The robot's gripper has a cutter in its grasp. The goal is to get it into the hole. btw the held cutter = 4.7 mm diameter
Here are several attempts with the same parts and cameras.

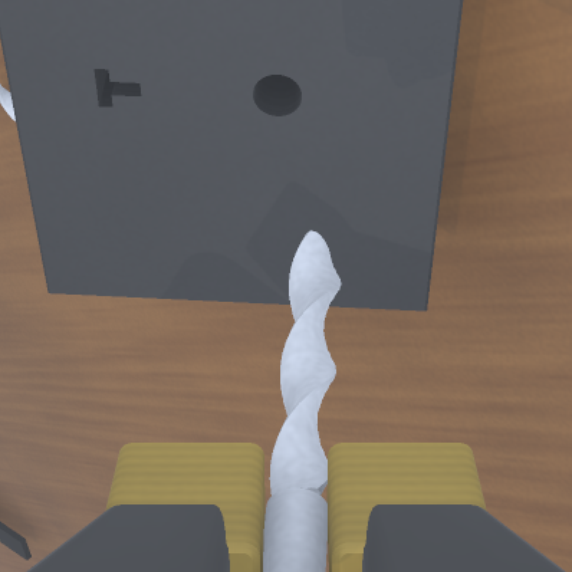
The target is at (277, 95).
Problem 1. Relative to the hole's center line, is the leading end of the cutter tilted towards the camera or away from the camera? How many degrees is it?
Away, 6°
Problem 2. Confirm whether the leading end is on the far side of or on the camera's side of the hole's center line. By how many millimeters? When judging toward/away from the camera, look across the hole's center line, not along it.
Camera's side, 3.6 mm
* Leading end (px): (317, 251)
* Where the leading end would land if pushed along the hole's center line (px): (330, 71)
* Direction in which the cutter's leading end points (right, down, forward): [0.06, -0.71, 0.70]
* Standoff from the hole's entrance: 27.6 mm

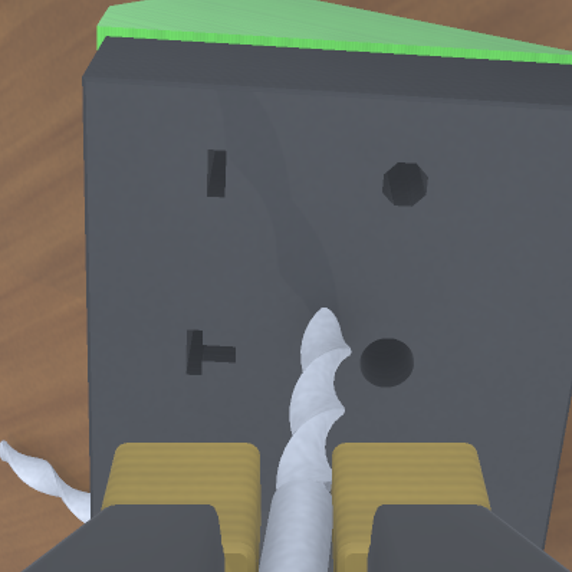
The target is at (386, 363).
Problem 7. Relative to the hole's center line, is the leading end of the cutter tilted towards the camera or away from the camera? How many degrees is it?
0°
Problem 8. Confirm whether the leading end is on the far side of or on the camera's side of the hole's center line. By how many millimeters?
Camera's side, 4.4 mm
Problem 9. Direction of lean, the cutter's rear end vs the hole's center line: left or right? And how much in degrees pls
Left, 5°
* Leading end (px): (329, 329)
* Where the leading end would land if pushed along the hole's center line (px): (329, 326)
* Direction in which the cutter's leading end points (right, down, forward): [0.08, -0.50, 0.86]
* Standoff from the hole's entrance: 0.6 mm

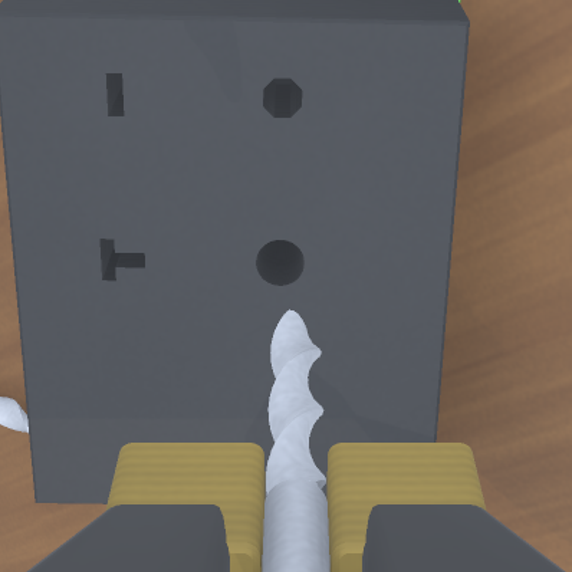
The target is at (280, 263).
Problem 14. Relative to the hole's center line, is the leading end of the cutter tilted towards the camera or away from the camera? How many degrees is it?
0°
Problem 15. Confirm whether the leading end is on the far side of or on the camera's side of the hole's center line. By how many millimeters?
Camera's side, 0.6 mm
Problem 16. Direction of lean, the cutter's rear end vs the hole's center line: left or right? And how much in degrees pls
0°
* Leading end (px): (296, 331)
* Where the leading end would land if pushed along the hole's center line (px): (296, 257)
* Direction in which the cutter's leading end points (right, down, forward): [0.00, -0.49, 0.87]
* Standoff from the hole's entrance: 19.7 mm

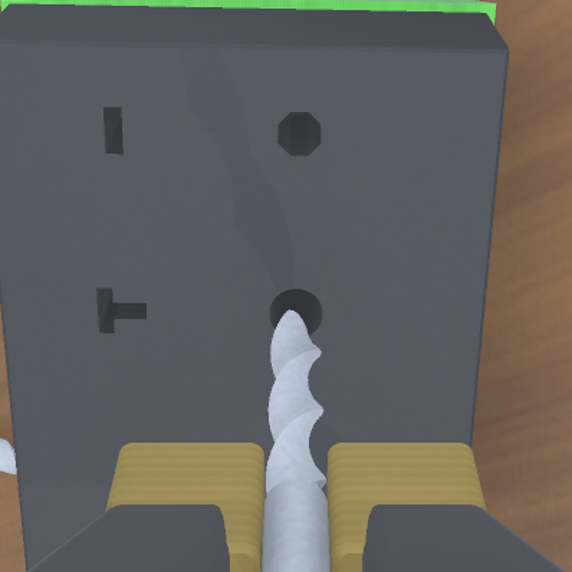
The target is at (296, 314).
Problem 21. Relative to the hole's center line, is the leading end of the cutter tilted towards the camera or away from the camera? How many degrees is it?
0°
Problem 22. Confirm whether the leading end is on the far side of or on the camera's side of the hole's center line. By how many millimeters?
0.0 mm
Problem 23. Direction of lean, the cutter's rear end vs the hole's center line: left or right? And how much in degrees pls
0°
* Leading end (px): (296, 331)
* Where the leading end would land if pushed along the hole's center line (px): (296, 314)
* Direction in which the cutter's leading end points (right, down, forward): [0.00, -0.49, 0.87]
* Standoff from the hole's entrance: 4.3 mm

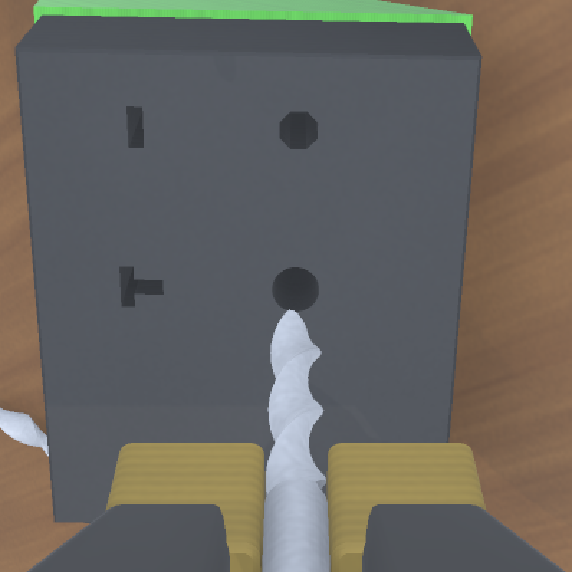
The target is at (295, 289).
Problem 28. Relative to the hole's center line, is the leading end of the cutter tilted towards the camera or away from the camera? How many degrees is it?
0°
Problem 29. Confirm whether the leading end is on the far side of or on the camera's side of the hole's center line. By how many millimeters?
Camera's side, 4.4 mm
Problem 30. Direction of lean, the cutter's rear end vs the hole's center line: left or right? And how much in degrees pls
0°
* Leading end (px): (296, 331)
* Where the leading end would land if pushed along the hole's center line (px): (296, 252)
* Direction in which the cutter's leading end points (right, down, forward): [0.00, -0.49, 0.87]
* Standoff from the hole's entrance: 21.4 mm

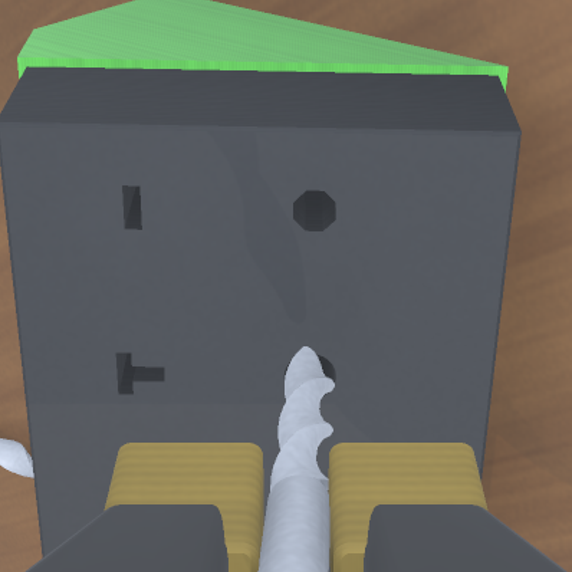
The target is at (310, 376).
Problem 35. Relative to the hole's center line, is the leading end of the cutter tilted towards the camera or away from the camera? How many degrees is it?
Away, 11°
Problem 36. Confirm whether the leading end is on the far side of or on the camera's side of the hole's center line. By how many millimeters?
Camera's side, 3.5 mm
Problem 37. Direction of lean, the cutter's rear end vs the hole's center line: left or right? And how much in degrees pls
Left, 2°
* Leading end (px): (310, 368)
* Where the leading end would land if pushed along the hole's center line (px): (310, 346)
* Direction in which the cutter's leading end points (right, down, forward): [0.04, -0.38, 0.92]
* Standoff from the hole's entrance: 4.5 mm

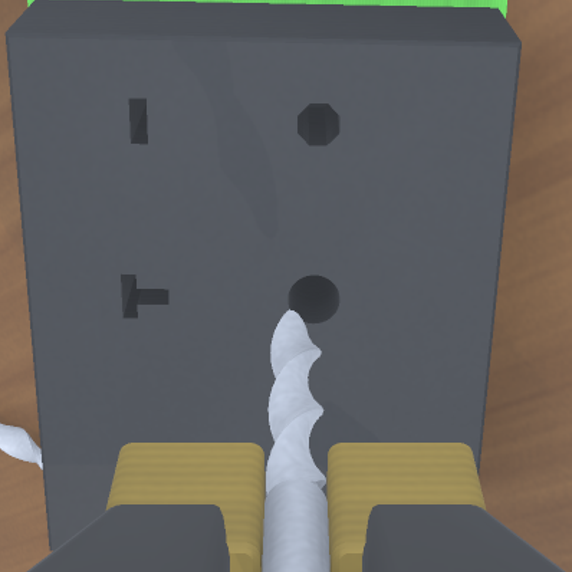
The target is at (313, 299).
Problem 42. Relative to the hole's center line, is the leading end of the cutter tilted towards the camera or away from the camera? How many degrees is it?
0°
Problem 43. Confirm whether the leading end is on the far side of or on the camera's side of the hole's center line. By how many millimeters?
Camera's side, 0.4 mm
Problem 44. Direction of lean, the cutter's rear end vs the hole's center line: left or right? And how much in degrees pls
0°
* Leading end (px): (296, 331)
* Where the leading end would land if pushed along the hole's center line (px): (296, 296)
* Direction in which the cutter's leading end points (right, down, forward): [0.00, -0.49, 0.87]
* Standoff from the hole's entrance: 8.8 mm

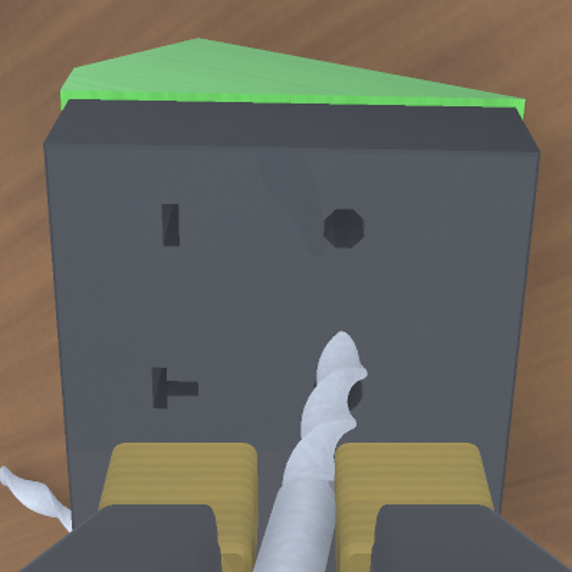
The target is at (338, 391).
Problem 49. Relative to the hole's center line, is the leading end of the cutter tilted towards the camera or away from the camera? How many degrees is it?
Away, 5°
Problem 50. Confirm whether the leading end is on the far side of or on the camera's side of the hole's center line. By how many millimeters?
Camera's side, 8.2 mm
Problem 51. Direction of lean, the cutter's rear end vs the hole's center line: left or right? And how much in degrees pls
Left, 7°
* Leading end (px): (346, 353)
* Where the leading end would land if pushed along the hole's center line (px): (344, 317)
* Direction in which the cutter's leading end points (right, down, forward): [0.13, -0.43, 0.90]
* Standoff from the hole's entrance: 8.9 mm
